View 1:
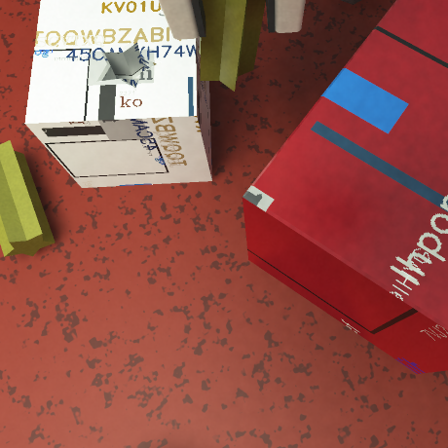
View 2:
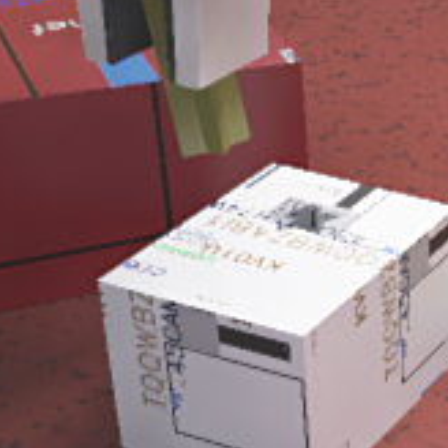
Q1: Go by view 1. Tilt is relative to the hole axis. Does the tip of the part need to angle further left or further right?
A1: Further right
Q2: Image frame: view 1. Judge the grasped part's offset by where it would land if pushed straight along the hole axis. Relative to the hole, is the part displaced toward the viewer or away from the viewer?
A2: Toward the viewer
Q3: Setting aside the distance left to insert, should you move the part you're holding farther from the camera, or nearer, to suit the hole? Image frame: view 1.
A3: Farther
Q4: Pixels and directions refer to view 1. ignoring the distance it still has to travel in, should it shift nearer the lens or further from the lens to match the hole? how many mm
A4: further from the lens, 13.3 mm
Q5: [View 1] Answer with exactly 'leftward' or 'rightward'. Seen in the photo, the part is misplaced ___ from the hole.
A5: rightward
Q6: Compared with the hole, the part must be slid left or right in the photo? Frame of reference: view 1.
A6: Left
